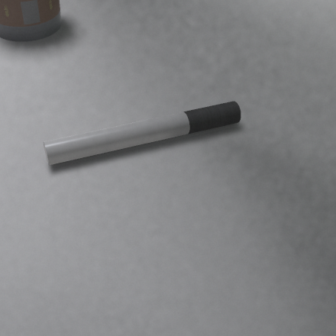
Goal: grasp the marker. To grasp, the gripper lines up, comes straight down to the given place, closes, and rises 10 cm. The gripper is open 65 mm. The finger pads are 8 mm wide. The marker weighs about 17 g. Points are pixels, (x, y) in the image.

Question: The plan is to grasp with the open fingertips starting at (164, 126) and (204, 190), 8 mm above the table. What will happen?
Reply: A finger hits the marker on the way in.
